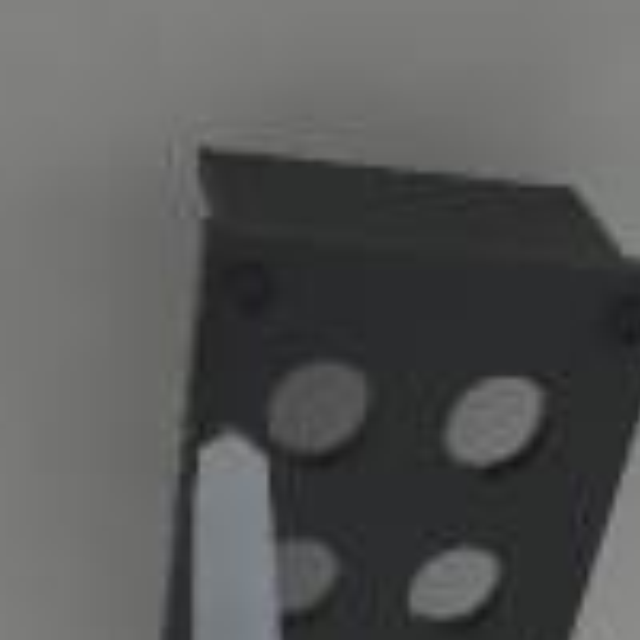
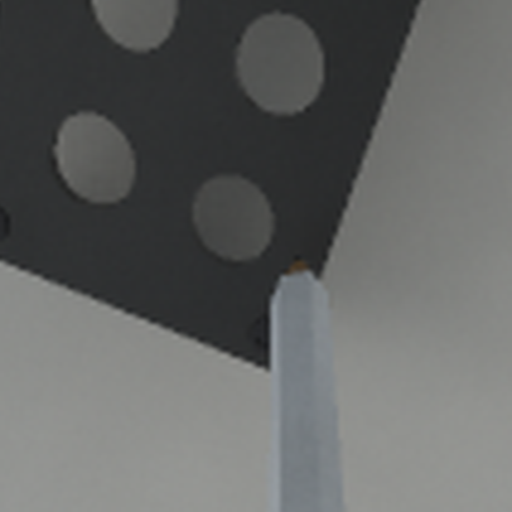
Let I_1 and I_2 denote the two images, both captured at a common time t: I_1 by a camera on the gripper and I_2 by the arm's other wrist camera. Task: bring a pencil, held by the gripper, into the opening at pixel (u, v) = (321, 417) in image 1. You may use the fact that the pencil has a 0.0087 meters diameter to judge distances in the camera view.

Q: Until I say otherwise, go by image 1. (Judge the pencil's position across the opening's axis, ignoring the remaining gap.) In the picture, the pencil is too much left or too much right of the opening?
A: Too much left

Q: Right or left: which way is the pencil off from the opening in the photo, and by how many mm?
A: Left, 11 mm

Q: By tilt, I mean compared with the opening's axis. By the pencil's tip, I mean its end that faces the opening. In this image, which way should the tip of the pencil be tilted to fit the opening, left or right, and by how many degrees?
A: Left, 5 degrees

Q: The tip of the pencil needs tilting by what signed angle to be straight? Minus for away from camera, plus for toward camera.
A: +8°

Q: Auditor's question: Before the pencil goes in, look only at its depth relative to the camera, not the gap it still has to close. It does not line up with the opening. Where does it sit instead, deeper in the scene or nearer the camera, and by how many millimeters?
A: Nearer the camera, 6 mm
